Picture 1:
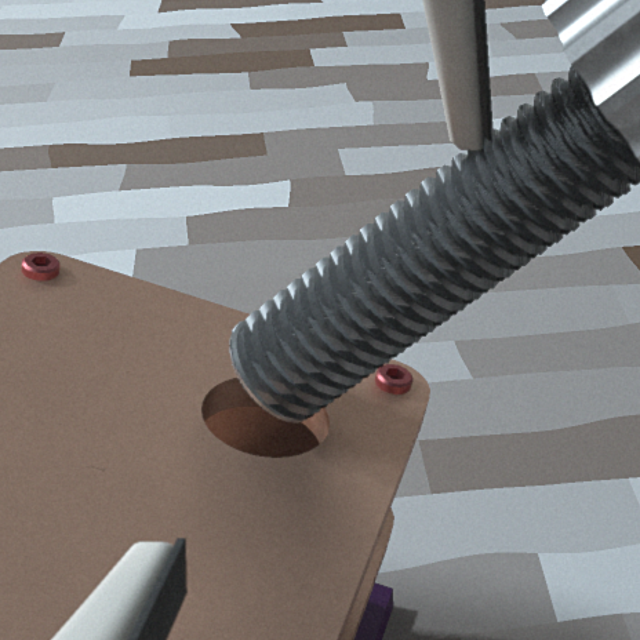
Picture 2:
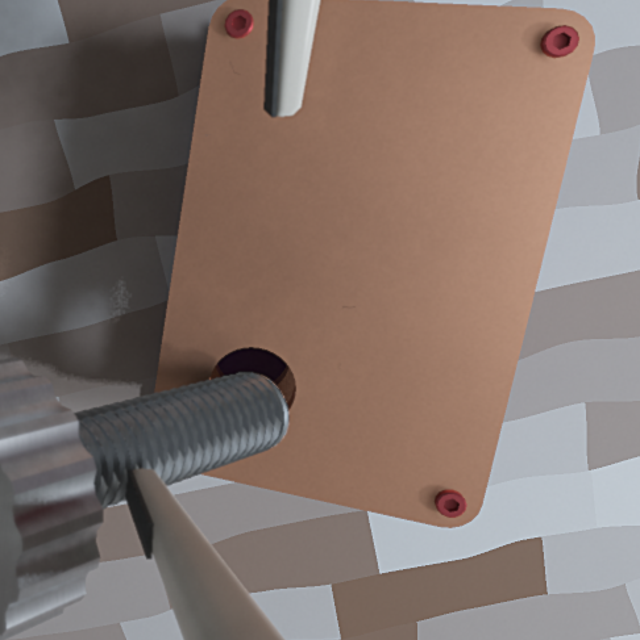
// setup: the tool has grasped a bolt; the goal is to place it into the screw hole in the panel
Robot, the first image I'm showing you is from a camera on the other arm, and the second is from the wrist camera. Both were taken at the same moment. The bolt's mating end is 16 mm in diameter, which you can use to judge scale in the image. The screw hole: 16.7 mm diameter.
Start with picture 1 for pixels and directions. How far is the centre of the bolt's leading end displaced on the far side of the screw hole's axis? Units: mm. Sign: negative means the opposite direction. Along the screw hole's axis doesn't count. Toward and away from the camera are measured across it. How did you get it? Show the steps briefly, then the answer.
Picture 1: leading end at (271, 372), screw hole at (266, 415)
Picture 2: leading end at (255, 410), screw hole at (252, 387)
Let g be the gap along the axis, d the offset away from picture 1's camera, and s the offset to the right in picture 1
s ≈ -0.4 mm
In picture 1 it looks 5.6 mm out along the axis: 0.79 g + 0.61 d = 5.6
In picture 2 it looks 4.6 mm out along the axis: 0.28 g + 0.96 d + 0.02 s = 4.6
Solving: g = 4.4 mm, d = 3.5 mm
Answer: +3.5
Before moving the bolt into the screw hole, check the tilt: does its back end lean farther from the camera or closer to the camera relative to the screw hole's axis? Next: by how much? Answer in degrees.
5 degrees closer
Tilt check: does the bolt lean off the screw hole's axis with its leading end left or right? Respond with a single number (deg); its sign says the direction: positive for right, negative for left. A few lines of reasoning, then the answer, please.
Leading end at (271, 372)
50 mm back along its center line: (566, 155)
If it were straight, that would be at (346, 20)
The difference has a component of 243.8 px right
At about 8.67 px/mm, that's 243.8 / 8.67 = 28.1 mm
Its back end leans asin(28.1 / 50) = 34° that way, so its leading end points left
Answer: -34
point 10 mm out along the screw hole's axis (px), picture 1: (279, 353)
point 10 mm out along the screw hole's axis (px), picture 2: (252, 401)
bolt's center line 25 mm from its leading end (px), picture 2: (172, 435)
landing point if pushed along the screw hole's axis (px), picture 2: (255, 404)
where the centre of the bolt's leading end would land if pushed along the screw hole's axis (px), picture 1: (266, 398)
